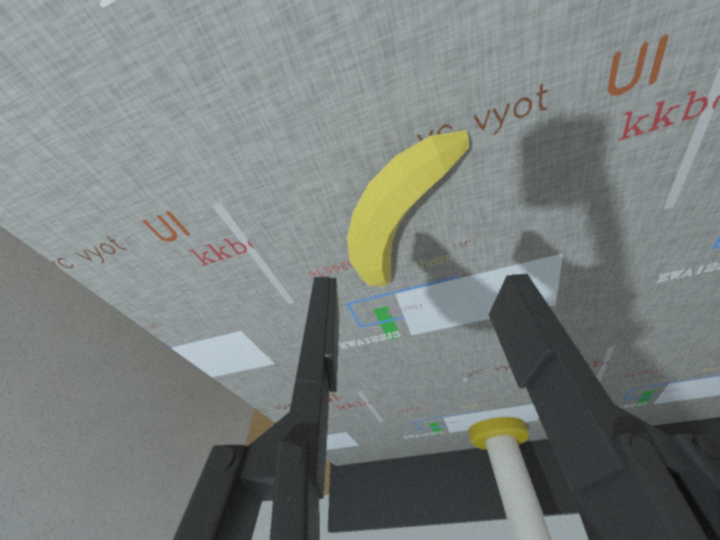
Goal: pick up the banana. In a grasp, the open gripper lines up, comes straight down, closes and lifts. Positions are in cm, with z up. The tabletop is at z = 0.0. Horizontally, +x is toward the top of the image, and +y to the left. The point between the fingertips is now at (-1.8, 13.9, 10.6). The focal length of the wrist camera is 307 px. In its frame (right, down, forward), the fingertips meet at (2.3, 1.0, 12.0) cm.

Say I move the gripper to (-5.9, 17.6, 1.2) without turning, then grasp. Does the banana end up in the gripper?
No

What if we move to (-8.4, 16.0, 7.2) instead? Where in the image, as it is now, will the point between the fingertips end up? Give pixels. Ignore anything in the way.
(360, 327)

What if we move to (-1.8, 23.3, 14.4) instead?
(120, 397)

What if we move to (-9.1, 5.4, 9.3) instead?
(542, 360)
